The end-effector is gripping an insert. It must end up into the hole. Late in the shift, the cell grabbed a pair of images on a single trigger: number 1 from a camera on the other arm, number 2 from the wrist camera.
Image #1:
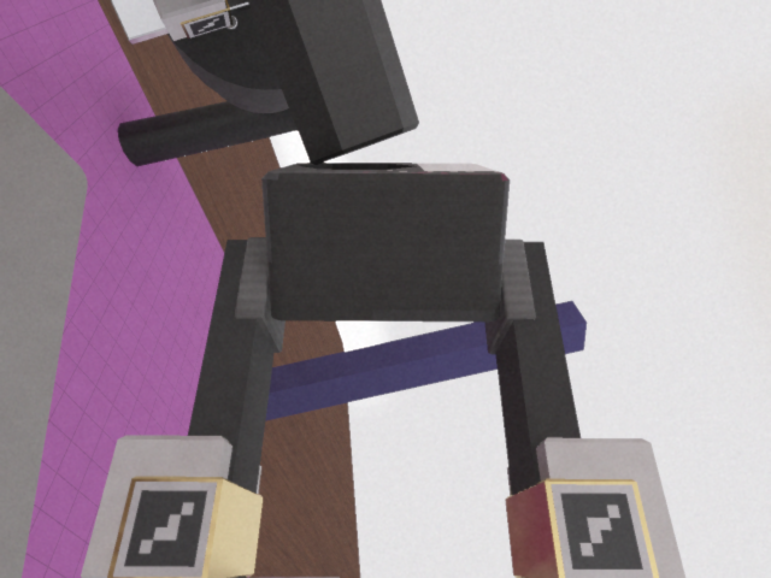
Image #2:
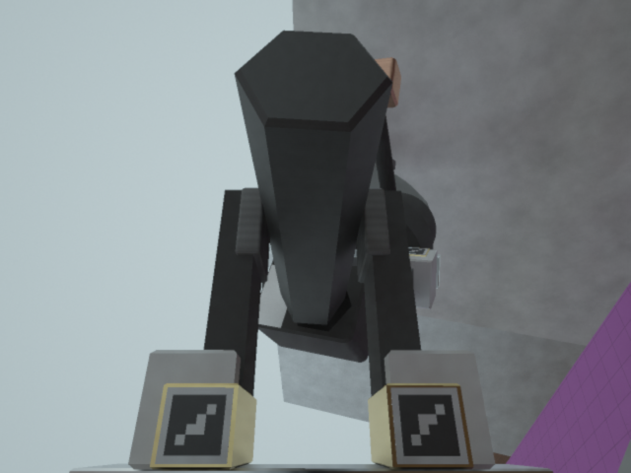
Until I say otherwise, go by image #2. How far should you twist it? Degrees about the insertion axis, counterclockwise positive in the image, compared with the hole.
-11
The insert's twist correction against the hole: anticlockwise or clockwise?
The twist correction is clockwise.
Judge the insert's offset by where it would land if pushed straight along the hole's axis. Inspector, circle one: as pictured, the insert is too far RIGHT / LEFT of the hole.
Left
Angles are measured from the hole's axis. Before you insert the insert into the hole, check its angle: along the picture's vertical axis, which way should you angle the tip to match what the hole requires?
Down
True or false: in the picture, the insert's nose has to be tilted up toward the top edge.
False
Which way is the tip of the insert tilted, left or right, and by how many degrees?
Left, 19 degrees
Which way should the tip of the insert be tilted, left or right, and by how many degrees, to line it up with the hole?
Right, 19 degrees
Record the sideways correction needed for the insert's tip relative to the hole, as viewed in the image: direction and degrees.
Right, 19°
